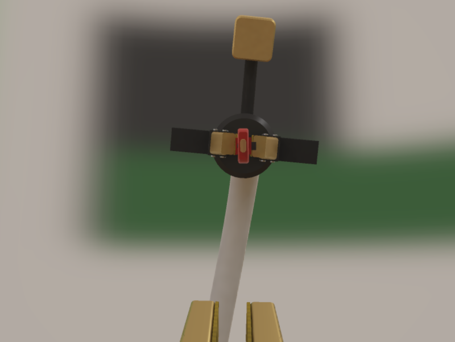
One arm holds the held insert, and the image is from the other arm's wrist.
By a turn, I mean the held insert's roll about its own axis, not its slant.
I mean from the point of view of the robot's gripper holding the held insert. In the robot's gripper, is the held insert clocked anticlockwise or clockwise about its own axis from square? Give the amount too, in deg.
clockwise, 6 degrees
